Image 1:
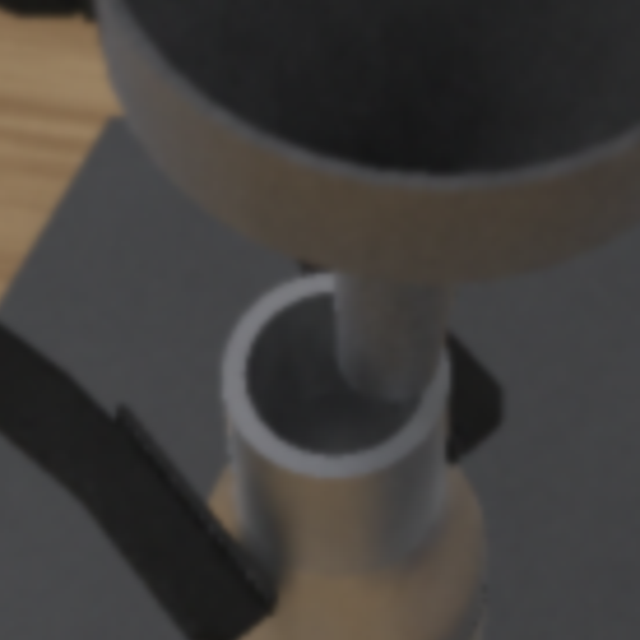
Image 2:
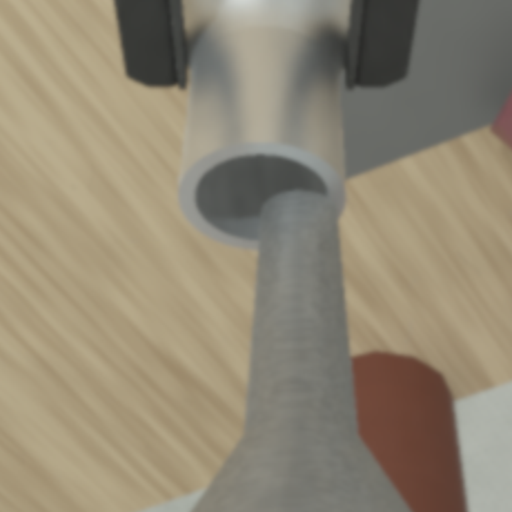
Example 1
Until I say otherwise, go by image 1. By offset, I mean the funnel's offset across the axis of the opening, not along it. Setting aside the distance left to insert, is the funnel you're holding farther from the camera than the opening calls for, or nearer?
Farther
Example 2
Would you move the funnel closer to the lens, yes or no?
Yes
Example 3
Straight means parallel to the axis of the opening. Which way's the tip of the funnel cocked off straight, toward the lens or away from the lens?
Away
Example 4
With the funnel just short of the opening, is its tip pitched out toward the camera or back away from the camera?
Back away from the camera
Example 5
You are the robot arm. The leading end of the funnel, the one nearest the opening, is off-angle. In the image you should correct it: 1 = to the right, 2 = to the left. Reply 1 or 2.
1
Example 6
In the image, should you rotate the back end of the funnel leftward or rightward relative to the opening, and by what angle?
Leftward, 2.3°
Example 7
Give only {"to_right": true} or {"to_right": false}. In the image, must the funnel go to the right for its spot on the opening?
{"to_right": false}
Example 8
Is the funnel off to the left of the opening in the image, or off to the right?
It's off to the right.
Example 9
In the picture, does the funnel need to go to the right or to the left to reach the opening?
It needs to go to the left.
